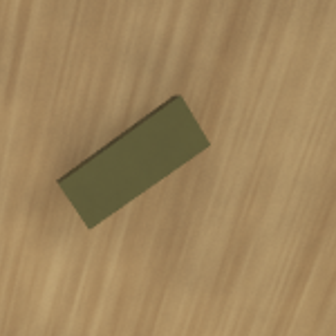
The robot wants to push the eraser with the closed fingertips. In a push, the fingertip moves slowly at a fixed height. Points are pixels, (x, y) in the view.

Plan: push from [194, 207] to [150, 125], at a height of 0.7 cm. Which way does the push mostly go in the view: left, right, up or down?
up

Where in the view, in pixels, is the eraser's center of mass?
[131, 163]

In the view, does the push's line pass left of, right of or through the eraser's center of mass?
Right of it

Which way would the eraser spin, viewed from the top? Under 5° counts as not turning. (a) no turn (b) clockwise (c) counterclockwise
c
